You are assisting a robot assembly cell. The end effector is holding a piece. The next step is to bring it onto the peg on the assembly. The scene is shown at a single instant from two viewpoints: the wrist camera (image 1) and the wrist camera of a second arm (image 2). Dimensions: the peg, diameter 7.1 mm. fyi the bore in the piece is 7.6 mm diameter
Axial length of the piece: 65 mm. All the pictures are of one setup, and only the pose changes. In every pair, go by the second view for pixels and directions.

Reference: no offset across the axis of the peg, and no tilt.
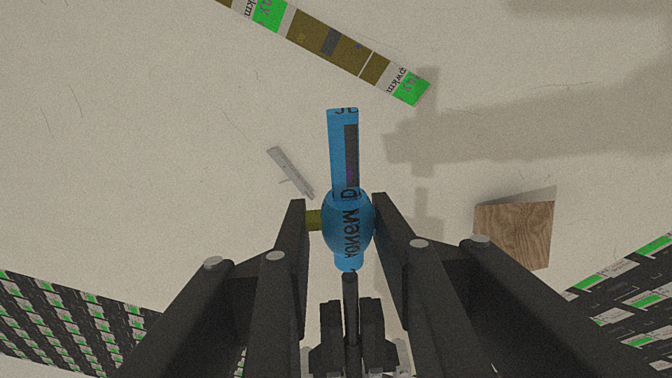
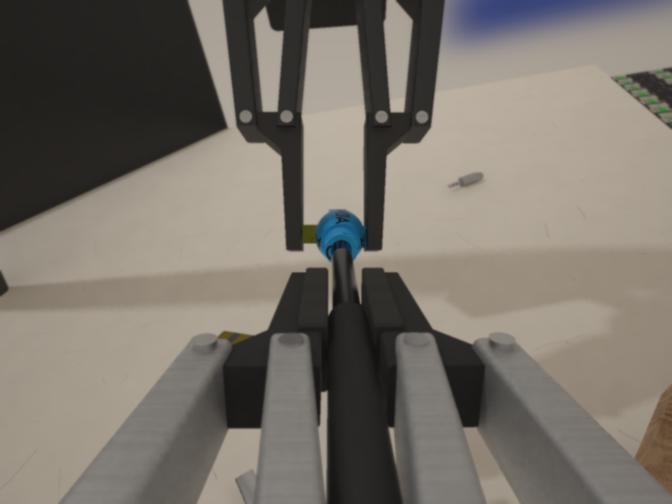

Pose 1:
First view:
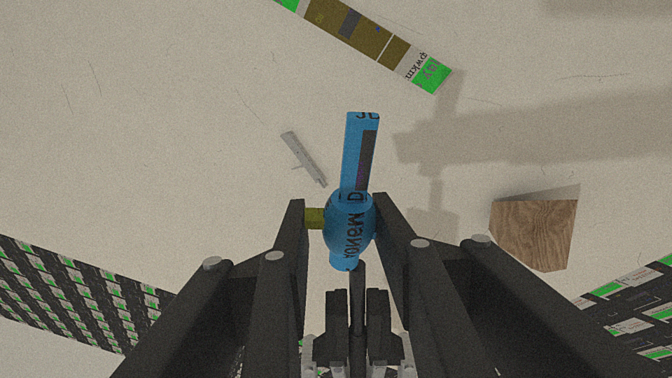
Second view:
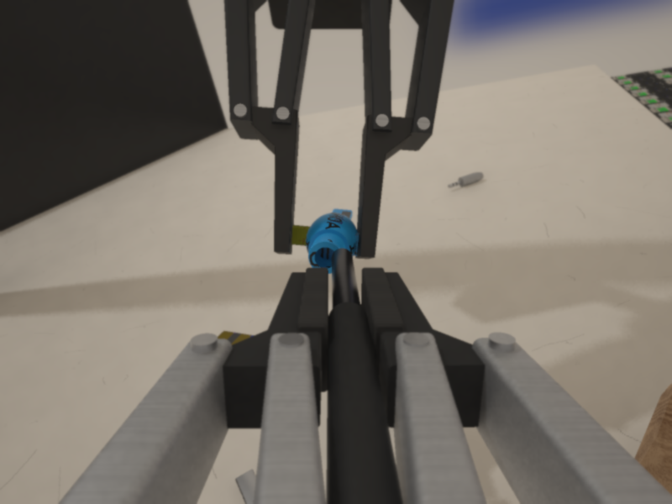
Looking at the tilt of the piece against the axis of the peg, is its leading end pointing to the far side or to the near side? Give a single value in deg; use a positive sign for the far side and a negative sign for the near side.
2

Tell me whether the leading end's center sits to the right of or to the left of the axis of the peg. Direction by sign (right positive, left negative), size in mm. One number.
-5.5

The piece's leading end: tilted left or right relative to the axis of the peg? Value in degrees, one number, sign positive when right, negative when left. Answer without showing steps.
-7

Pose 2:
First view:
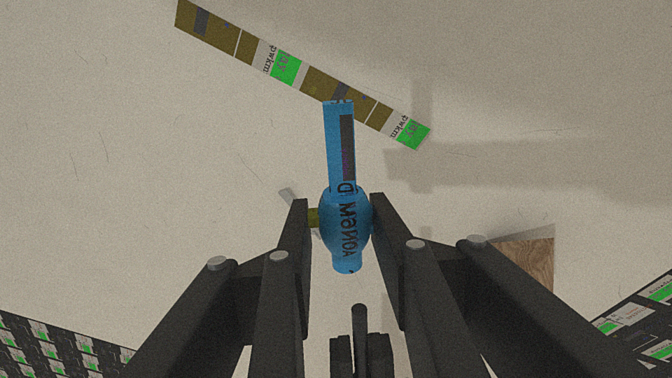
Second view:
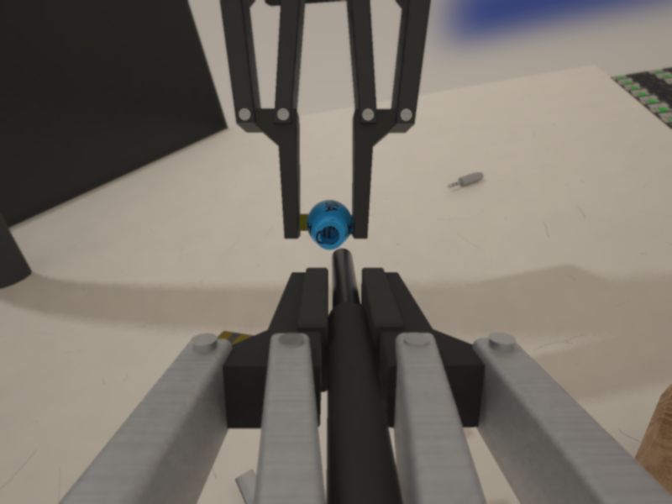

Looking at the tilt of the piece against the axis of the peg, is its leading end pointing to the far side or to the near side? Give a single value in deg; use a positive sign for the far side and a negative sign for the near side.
0

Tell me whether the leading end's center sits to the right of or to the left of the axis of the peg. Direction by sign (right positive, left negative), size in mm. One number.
-4.0

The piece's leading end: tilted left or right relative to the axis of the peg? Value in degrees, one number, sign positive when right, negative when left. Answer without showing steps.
0

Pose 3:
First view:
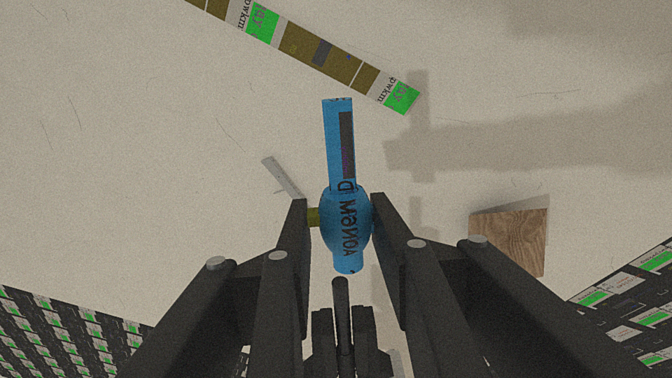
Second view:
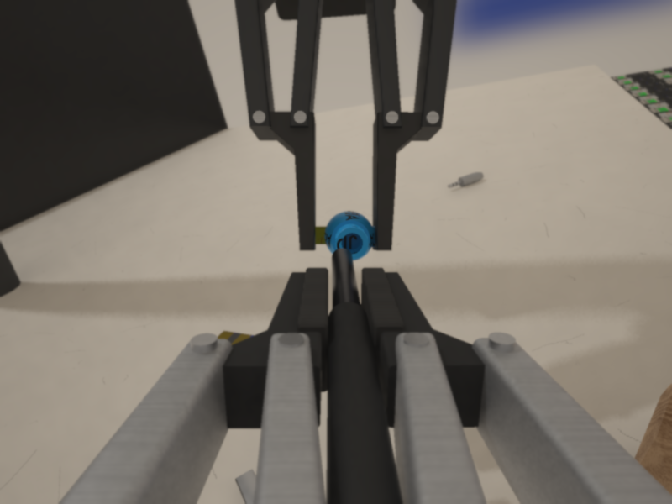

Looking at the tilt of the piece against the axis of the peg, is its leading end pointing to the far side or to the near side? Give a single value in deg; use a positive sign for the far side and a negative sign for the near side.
-7

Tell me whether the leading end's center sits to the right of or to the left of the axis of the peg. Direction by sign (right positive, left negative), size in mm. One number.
4.2

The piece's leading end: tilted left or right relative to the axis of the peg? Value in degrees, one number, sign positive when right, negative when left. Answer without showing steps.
1
